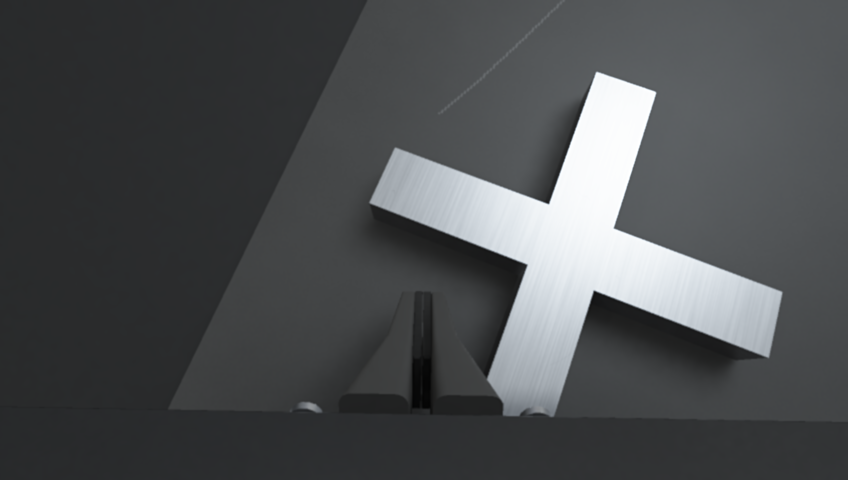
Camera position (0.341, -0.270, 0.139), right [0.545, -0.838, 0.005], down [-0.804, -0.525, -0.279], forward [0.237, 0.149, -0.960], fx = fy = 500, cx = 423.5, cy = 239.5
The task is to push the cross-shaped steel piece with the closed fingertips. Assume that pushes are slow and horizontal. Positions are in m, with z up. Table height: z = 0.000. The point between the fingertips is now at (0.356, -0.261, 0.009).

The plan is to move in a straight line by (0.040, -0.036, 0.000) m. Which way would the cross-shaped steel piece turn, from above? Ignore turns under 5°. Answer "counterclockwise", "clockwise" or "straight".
counterclockwise

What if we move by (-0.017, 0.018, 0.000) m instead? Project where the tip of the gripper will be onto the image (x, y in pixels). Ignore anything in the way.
(327, 333)
